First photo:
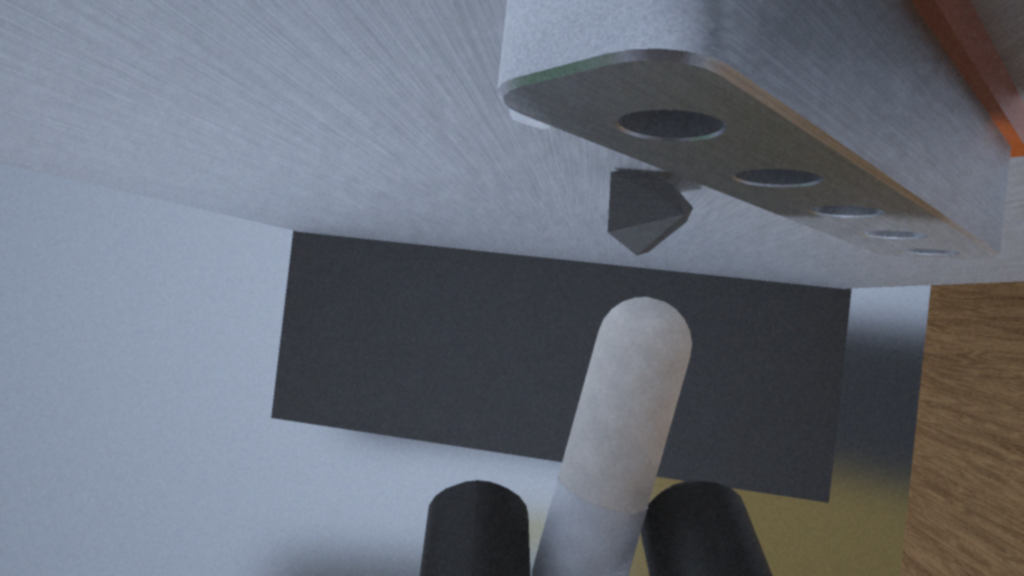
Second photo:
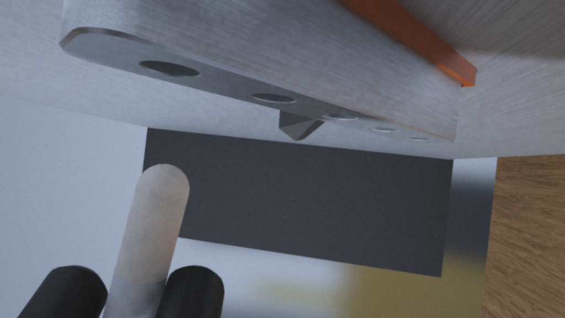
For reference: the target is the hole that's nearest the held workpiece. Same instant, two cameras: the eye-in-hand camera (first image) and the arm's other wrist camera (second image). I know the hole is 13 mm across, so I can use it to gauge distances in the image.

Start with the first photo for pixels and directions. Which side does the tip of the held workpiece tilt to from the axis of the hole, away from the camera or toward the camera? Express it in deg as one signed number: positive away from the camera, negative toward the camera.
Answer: -1

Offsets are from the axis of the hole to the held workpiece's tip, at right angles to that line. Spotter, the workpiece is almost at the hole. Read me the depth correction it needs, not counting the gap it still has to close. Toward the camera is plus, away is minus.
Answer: +3.0 mm

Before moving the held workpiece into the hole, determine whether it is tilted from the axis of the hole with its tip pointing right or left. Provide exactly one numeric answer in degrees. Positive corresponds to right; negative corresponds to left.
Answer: 9

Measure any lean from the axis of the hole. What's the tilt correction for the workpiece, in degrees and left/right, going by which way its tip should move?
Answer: 9° left
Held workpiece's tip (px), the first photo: (656, 299)
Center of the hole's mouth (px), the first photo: (669, 126)
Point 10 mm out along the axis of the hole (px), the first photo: (660, 204)
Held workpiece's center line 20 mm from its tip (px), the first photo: (615, 444)
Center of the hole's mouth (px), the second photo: (170, 70)
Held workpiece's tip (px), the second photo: (169, 165)
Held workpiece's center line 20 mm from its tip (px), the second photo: (148, 245)
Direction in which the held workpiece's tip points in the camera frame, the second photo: [0.26, -0.96, -0.04]
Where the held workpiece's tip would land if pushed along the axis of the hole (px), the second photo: (180, 73)
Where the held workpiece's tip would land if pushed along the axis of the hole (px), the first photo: (674, 133)

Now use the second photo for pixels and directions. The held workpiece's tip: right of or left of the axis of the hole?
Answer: Right
